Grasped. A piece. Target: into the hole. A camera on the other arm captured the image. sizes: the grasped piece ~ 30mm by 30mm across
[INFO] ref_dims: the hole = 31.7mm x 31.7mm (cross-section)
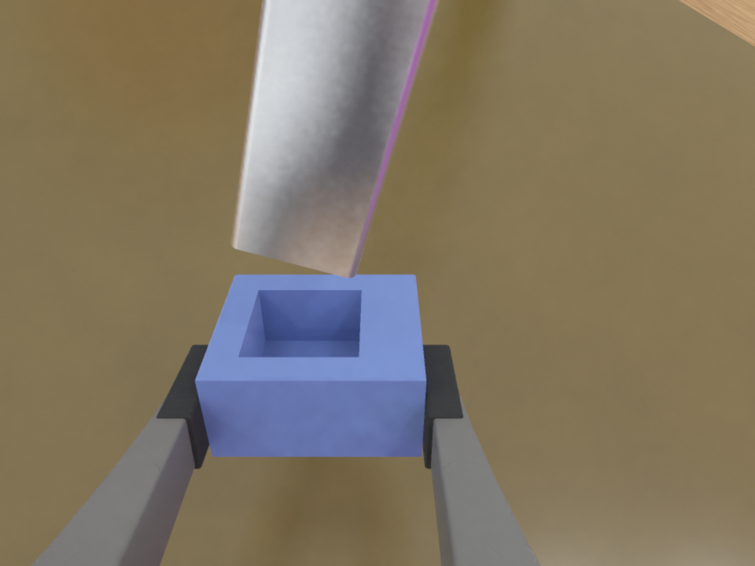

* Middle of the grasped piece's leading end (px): (304, 229)
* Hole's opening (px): (304, 320)
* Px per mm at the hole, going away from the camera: 2.1
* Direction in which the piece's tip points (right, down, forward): [-0.26, 0.76, 0.60]
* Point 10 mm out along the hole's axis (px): (302, 291)
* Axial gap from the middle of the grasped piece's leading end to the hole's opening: 31.3 mm
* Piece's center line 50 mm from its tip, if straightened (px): (287, 11)
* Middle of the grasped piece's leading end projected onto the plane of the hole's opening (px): (311, 328)
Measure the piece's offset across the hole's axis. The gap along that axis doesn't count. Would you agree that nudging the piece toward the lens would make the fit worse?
Yes
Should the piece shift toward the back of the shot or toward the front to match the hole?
Toward the back
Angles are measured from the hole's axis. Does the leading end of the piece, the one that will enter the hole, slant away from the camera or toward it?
away
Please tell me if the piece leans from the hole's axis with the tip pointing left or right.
Left
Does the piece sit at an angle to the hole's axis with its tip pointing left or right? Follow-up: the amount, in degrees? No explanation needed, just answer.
Left, 13.8 deg
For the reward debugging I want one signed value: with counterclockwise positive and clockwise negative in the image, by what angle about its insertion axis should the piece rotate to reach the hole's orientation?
4.1°
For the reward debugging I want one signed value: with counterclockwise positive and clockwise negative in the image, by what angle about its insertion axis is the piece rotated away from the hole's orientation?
-4.1°
